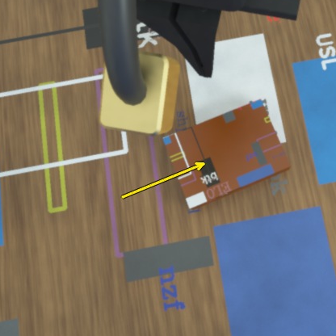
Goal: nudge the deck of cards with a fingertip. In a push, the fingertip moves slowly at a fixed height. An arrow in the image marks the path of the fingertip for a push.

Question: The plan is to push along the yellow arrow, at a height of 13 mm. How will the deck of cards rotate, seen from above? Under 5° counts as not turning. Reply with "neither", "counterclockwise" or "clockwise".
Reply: neither
